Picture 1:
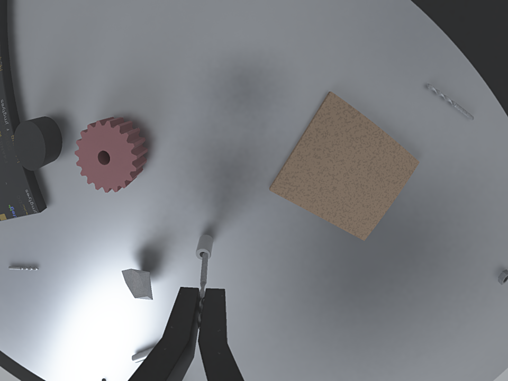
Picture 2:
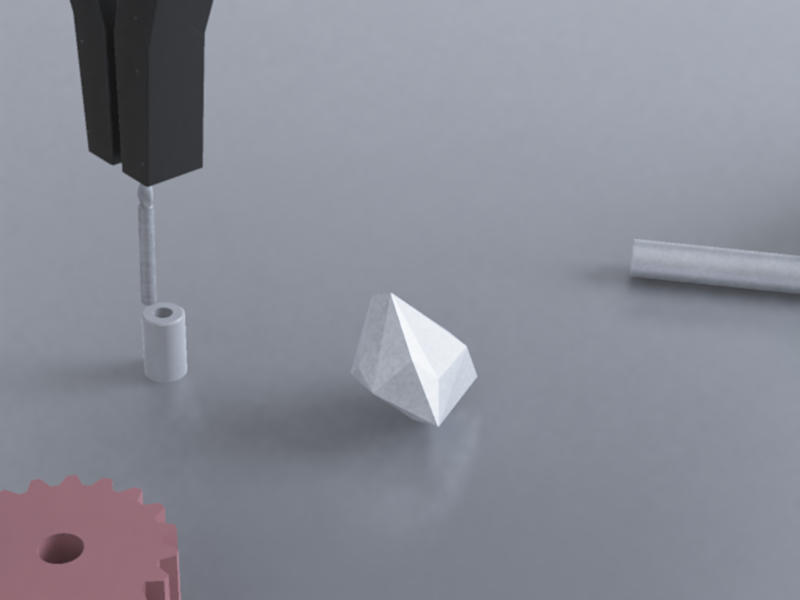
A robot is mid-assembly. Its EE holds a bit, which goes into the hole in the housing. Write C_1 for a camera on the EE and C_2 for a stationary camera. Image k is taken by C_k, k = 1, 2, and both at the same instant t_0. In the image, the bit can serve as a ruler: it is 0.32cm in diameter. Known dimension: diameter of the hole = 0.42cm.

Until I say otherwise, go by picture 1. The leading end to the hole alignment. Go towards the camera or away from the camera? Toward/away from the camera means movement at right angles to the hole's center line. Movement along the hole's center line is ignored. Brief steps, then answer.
Picture 1: leading end at (205, 254), hole at (203, 254)
Picture 2: leading end at (148, 302), hole at (162, 312)
Let g be the gap along the axis, d the offset away from picture 1's camera, and s the offset to the right in picture 1
s ≈ 1.3 mm
In picture 1 it looks -0.5 mm out along the axis: 0.6 g + 0.8 d - 0.01 s = -0.5
In picture 2 it looks -2.9 mm across the axis (right is positive): 0.93 d - 0.36 s = -2.9
Solving: g = 2.7 mm, d = -2.6 mm
Final answer: away
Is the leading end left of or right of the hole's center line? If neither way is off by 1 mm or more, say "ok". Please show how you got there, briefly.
Leading end at (205, 254), hole at (203, 254)
Gap along the axis ≈ 2.5 mm
Pushed straight in, it lands at (206, 251)
Its miss has a component of 2.2 px right
Scale that way ≈ 1.73 px/mm
Offset = 2.2 / 1.73 = 1.3 mm
Final answer: right
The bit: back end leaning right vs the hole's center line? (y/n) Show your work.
Leading end at (205, 254)
30 mm back along its center line: (202, 293)
If it were straight, that would be at (198, 290)
The difference has a component of 4.8 px right
At about 2.11 px/mm, that's 4.8 / 2.11 = 2.3 mm
Its back end leans asin(2.3 / 30) = 4° that way, so its leading end points left
Final answer: yes
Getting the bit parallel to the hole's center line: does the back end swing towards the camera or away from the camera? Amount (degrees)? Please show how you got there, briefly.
Leading end at (205, 254)
30 mm back along its center line: (202, 293)
If it were straight, that would be at (198, 290)
The difference has a component of 2.1 px away from the camera
At about 1.45 px/mm, that's 2.1 / 1.45 = 1.4 mm
Its back end leans asin(1.4 / 30) = 3° that way, so its leading end points towards the camera
Final answer: towards, 3°
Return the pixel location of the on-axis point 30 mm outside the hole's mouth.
(195, 290)
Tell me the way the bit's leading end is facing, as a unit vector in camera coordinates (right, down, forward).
[-0.10, -0.43, 0.90]
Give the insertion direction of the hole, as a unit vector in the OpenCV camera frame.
[-0.04, -0.37, 0.93]
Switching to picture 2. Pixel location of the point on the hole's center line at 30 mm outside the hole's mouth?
(156, 188)
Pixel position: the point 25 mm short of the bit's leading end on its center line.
(145, 194)
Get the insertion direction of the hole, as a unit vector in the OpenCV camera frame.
[-0.04, 0.85, 0.53]
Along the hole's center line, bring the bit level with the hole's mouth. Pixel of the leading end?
(149, 312)
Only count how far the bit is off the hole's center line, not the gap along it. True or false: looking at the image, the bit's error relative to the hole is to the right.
False
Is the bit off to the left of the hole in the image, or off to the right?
It's off to the left.
